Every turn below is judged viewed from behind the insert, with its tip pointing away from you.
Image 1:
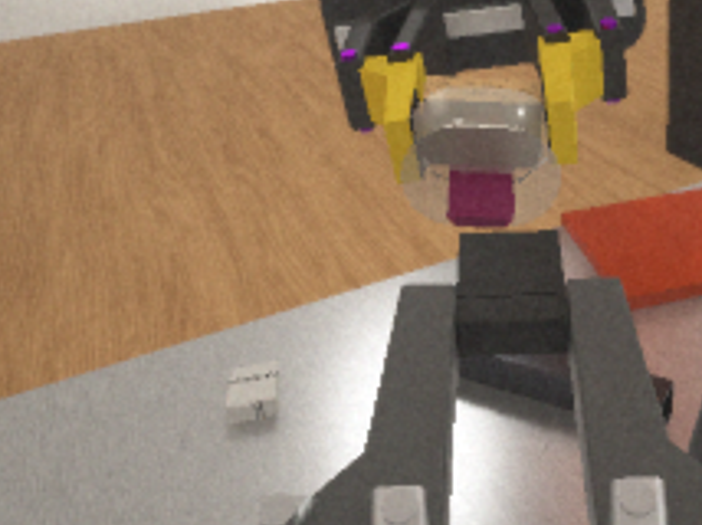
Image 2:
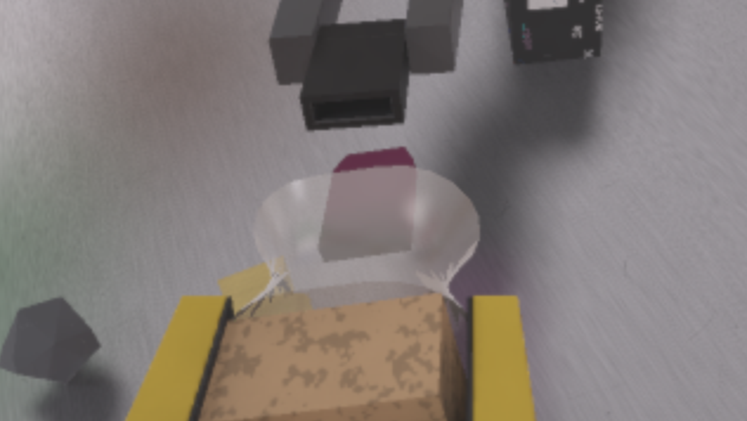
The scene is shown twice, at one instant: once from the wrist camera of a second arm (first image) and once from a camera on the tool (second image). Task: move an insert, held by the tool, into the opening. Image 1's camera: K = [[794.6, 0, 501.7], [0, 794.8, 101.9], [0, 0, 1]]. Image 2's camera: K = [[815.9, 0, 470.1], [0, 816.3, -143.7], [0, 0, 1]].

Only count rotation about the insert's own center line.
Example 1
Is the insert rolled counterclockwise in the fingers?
yes
